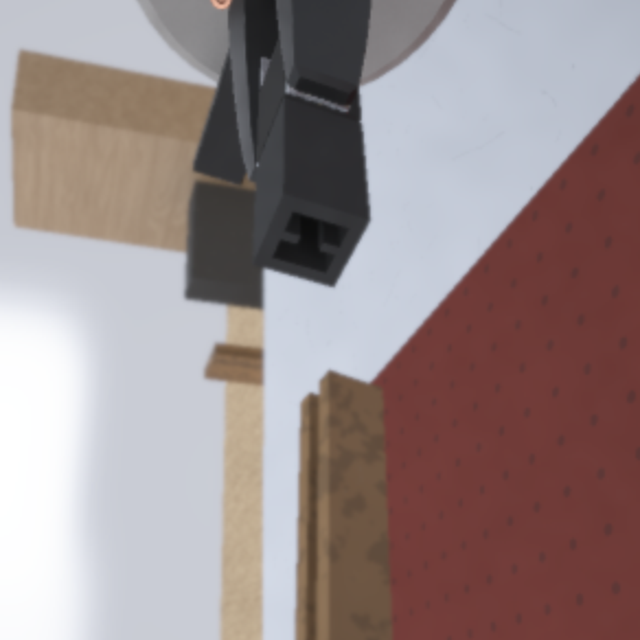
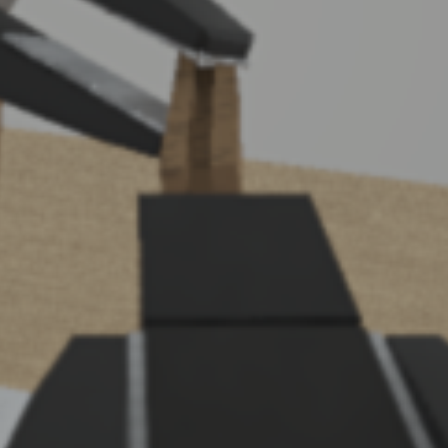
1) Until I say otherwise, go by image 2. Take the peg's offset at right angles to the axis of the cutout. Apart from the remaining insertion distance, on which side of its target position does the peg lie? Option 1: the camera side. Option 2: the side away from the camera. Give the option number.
2
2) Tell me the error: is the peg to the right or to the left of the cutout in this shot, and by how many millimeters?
To the left, 0.7 millimeters
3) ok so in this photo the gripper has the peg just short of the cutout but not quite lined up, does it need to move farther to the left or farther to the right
farther to the right
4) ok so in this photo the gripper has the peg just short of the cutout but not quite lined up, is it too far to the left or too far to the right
too far to the left
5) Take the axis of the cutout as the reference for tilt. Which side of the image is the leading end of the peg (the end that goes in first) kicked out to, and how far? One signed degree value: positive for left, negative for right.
4°
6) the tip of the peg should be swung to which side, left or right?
right
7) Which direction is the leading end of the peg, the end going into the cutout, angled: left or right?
left
